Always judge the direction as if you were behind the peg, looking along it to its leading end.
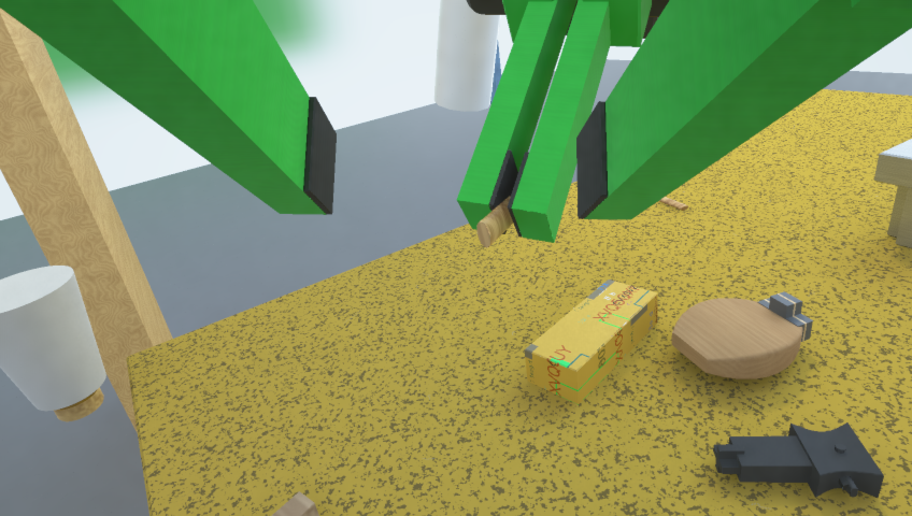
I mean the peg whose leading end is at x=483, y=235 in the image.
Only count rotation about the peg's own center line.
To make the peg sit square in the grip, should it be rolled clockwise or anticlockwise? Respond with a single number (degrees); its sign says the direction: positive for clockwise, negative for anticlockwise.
-17.6
